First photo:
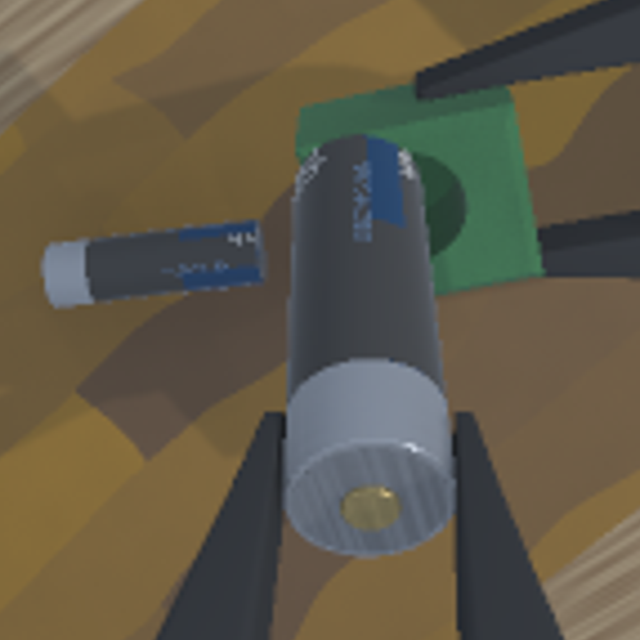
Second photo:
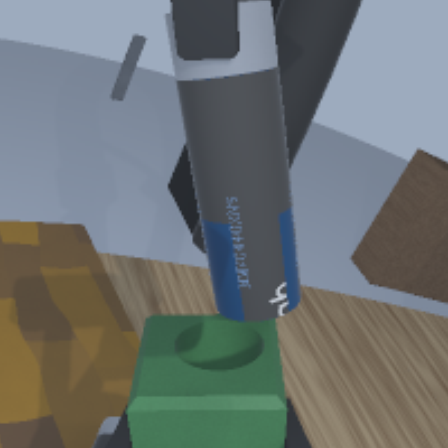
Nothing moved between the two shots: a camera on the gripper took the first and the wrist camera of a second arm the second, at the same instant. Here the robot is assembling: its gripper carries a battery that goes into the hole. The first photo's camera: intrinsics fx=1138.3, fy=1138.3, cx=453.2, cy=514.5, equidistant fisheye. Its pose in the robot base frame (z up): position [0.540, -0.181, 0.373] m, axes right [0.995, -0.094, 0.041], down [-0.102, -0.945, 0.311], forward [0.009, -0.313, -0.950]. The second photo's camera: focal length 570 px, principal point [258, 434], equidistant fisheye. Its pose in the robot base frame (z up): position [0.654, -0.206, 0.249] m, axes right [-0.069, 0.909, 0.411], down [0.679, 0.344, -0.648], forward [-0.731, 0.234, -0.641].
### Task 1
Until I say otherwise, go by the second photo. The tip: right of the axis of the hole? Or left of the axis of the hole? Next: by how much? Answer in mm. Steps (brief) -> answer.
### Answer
Tip at [258, 300], hole at [219, 343]
Gap along the axis ≈ 8.6 mm
Pushed straight in, it lands at [257, 330]
Its miss has a component of 38.1 px right
Scale that way ≈ 4.04 px/mm
Offset = 38.1 / 4.04 = 9.4 mm
Answer: Right, 9.4 mm
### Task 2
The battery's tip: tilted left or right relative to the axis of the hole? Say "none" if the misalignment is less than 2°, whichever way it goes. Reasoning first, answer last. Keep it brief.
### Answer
Tip at [258, 300]
50 mm back along its center line: [230, 96]
If it were straight, that would be at [265, 95]
The difference has a component of 35.0 px left
At about 4.89 px/mm, that's 35.0 / 4.89 = 7.2 mm
Its back end leans asin(7.2 / 50) = 8° that way, so its tip points right
Answer: Right
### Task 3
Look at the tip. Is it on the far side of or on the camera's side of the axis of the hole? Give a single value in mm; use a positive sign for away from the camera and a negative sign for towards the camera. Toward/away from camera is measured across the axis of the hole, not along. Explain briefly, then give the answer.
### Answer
The second photo: tip at [258, 300], hole at [219, 343]
The first photo: tip at [358, 188], hole at [405, 208]
Let g be the gap along the axis, d the offset away from the second photo's camera, and s the offset to the right in the second photo
s ≈ 9.4 mm
In the second photo it looks 10.5 mm out along the axis: 0.83 g + 0.56 d - 0.02 s = 10.5
In the first photo it looks -7.4 mm across the axis (right is positive): -0.99 d - 0.11 s = -7.4
Solving: g = 8.5 mm, d = 6.4 mm
Answer: 6.4
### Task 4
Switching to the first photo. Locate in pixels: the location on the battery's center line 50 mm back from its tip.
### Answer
[365, 391]
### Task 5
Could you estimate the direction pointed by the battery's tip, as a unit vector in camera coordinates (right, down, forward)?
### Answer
[-0.08, -0.75, 0.65]
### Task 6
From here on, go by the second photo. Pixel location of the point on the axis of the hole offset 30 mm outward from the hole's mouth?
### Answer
[217, 229]
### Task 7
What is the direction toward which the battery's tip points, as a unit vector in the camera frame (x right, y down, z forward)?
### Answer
[0.11, 0.73, 0.67]
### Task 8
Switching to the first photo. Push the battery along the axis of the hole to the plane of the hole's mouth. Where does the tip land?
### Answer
[358, 168]
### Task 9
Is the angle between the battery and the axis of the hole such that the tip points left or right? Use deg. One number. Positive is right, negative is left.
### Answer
-1
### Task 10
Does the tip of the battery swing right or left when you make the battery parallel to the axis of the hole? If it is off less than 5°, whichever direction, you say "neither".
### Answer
neither
